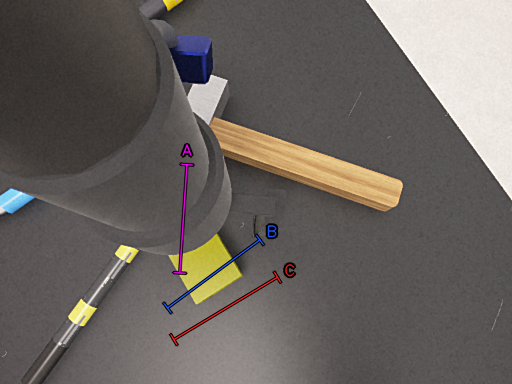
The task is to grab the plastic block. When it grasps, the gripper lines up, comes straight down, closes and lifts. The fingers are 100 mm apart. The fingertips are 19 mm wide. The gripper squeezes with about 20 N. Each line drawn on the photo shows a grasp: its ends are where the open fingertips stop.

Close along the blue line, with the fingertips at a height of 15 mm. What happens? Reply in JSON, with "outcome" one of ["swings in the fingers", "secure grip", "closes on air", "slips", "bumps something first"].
{"outcome": "secure grip"}
